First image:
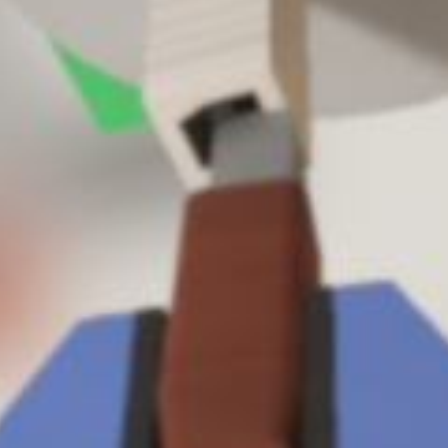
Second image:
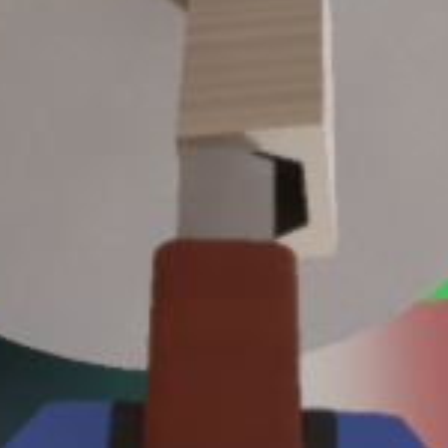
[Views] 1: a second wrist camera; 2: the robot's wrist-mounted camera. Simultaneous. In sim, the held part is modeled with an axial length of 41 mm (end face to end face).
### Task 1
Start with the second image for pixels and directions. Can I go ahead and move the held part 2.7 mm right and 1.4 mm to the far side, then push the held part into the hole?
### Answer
No. Swing the held part's rear end 7 degrees to the near side, pivoting on its leading end. Twist it 9 degrees counterclockwise, as seen from its rear end. Then make that move, and guide it straight in.
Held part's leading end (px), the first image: (261, 147)
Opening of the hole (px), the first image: (229, 135)
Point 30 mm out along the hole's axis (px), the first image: (225, 391)
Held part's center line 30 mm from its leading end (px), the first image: (243, 375)
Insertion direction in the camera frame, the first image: [0.00, -0.76, 0.65]
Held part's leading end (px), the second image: (225, 185)
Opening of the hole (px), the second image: (257, 197)
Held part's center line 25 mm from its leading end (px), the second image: (222, 415)
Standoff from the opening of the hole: 0.6 mm
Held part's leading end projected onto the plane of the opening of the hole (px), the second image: (225, 181)
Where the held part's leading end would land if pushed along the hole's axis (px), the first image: (261, 143)

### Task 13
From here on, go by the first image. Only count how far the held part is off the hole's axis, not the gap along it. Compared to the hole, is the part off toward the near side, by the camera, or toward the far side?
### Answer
Toward the far side, 0.8 mm.

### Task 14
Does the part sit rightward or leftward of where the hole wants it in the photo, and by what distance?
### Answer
Rightward, 2.9 mm
